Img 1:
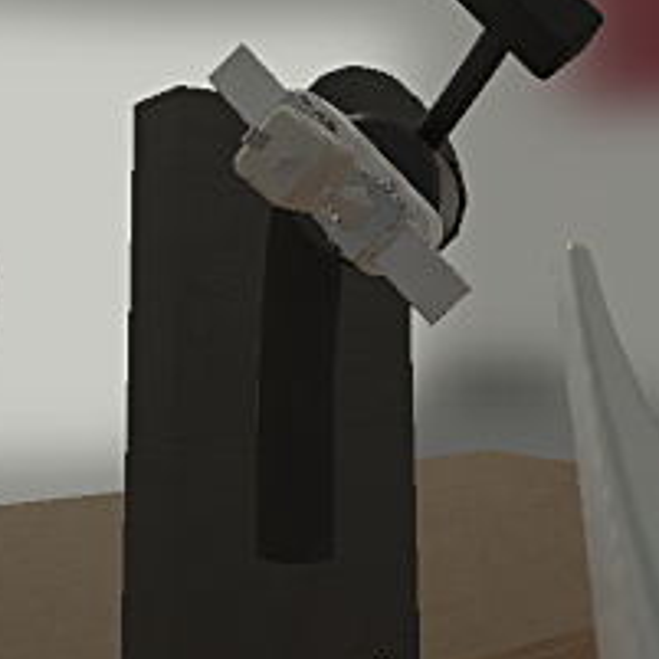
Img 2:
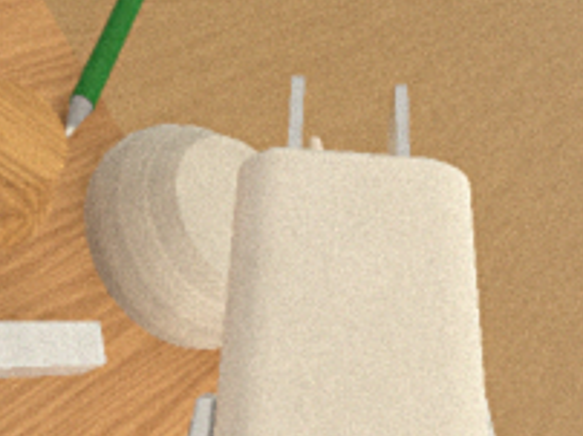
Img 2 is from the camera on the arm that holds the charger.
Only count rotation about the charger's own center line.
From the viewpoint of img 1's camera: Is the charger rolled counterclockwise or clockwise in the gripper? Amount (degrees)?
7° counterclockwise
